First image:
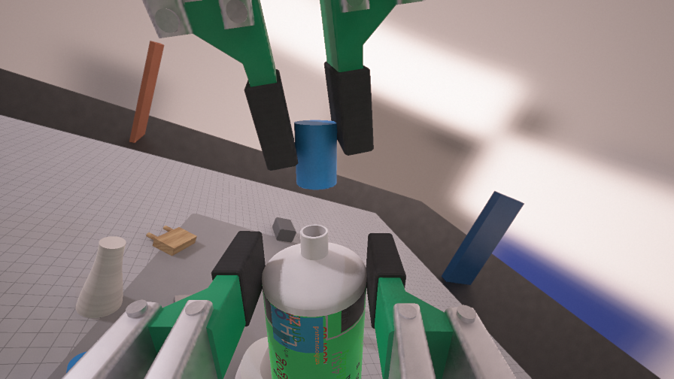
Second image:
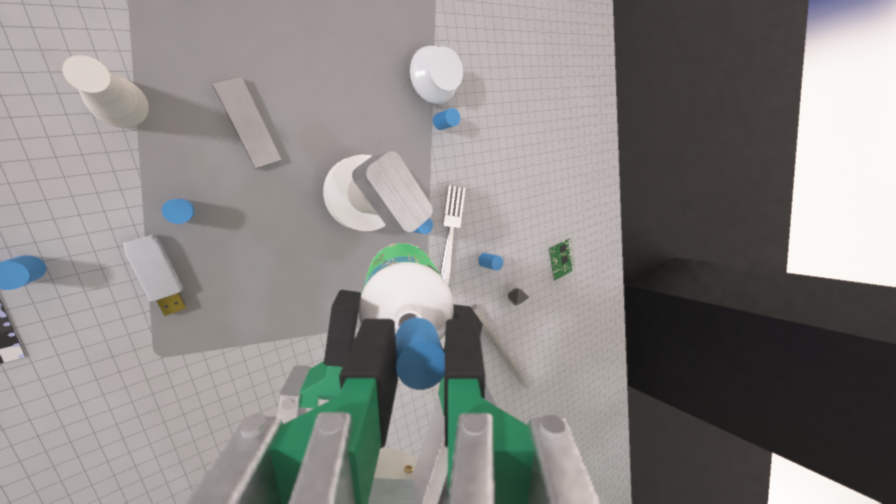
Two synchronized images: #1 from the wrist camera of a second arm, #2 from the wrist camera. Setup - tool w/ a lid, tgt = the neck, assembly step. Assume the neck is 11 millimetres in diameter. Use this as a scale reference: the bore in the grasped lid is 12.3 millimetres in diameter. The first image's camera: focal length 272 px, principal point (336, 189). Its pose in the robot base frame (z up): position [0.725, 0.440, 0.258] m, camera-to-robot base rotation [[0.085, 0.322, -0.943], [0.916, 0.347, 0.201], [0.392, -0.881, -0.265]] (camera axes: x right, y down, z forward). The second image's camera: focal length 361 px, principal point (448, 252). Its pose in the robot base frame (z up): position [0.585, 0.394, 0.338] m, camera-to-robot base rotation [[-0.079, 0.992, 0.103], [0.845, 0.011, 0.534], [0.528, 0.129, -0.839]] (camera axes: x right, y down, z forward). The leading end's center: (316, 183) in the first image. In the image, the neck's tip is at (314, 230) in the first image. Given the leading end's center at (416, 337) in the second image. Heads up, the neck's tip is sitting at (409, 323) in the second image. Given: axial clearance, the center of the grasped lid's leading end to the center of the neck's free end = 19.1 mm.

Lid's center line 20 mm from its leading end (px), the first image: (315, 128)
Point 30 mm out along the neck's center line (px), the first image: (312, 155)
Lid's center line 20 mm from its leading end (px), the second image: (421, 363)
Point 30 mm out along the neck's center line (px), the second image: (414, 355)
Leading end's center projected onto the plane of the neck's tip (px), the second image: (413, 319)
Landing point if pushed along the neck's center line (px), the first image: (317, 228)

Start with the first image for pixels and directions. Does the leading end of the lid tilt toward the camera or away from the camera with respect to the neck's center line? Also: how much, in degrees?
0°

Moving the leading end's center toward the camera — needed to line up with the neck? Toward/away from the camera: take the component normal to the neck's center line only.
Yes

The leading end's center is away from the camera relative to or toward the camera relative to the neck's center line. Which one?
Away

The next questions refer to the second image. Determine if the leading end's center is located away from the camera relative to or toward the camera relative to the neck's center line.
Toward

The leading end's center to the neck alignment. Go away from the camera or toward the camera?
Away
